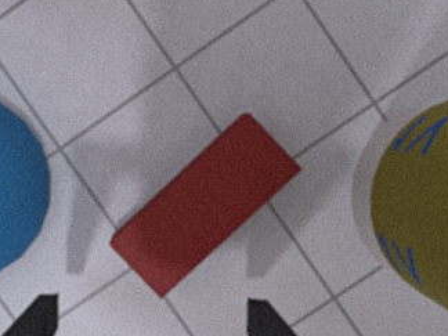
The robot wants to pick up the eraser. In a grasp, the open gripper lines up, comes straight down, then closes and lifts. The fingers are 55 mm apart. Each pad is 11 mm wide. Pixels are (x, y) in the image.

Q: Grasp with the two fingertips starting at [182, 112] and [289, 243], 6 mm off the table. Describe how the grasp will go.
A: It's held firmly, and lifts cleanly.
